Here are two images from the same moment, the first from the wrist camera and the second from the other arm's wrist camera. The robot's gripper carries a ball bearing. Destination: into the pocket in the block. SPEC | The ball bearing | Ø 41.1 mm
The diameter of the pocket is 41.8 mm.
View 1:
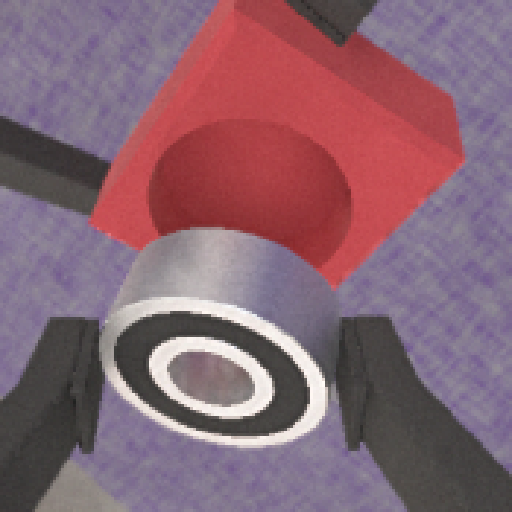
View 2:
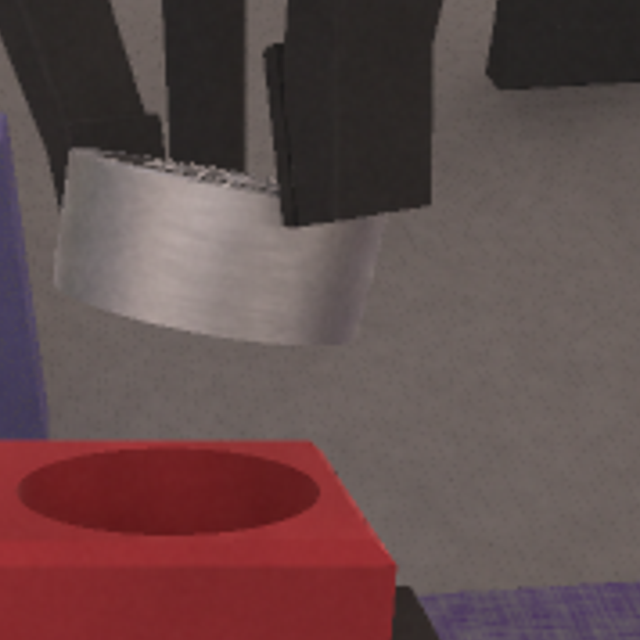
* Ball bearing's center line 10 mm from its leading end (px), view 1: [220, 351]
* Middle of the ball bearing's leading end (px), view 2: [205, 304]
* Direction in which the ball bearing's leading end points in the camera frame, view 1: [0.23, -0.70, 0.68]
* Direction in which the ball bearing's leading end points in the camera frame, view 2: [-0.17, 0.91, 0.38]
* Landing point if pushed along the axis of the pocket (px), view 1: [247, 230]
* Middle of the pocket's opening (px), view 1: [249, 208]
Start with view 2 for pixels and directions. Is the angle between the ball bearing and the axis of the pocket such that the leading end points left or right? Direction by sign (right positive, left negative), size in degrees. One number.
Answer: -9.7
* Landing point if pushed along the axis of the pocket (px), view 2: [202, 480]
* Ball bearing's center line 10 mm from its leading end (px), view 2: [219, 228]
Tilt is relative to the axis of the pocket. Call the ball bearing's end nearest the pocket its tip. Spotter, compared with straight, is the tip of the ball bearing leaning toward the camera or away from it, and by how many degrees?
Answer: Away from the camera, 2.9°
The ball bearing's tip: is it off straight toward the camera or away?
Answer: Away, by 2.9°.
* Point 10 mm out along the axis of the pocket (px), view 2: [168, 414]
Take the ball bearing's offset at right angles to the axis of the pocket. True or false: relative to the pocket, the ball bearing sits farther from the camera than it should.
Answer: True
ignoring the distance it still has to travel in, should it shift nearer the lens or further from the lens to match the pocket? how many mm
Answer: nearer the lens, 2.9 mm
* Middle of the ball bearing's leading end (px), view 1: [234, 309]
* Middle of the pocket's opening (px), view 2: [168, 485]
